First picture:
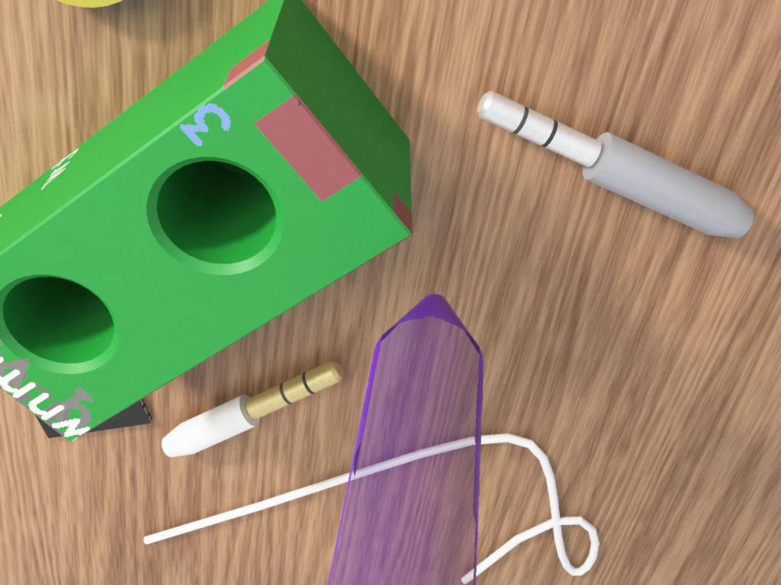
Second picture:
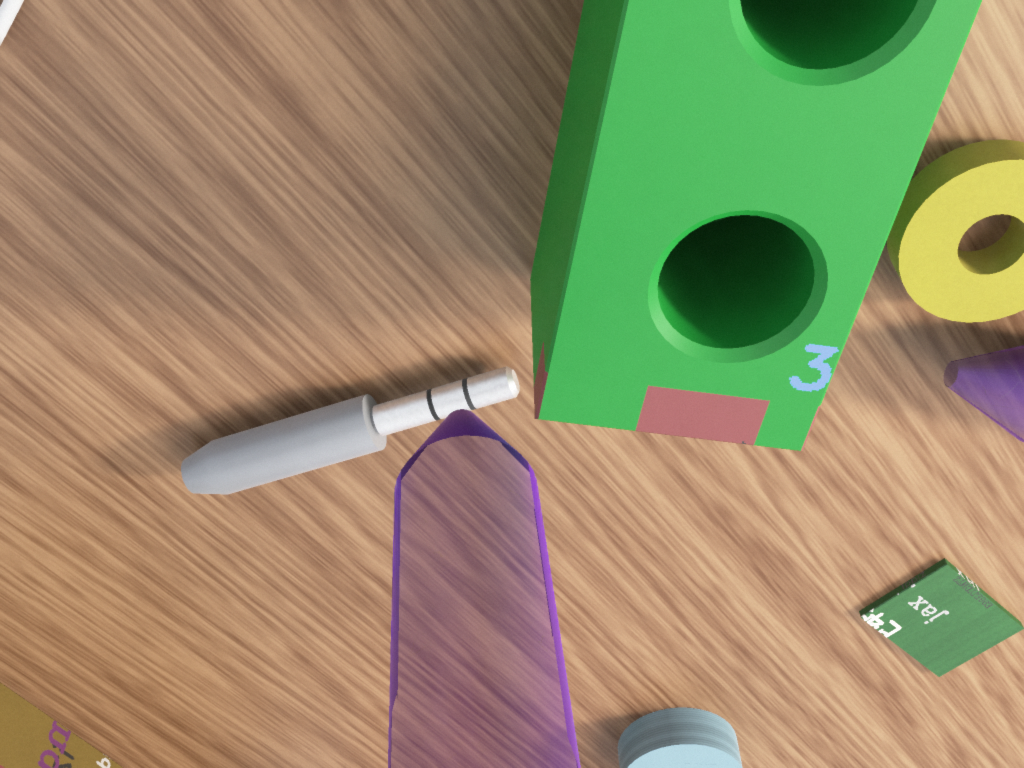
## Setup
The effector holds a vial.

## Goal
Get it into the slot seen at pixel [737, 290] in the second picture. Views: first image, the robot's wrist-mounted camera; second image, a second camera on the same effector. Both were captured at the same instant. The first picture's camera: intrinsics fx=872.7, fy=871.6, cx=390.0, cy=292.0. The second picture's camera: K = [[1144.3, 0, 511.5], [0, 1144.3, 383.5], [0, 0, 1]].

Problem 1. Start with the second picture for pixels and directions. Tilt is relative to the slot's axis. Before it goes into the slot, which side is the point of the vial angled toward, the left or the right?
It's angled toward the left.
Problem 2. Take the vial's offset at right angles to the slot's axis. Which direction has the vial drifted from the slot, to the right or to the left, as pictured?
It has drifted to the left.
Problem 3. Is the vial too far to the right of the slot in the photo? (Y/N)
N
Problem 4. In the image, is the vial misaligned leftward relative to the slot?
Yes
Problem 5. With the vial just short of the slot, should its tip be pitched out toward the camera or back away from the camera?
Out toward the camera
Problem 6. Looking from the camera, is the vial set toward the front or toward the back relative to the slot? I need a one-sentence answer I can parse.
It is set toward the back.
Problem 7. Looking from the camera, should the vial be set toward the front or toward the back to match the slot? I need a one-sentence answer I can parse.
It should be set toward the front.
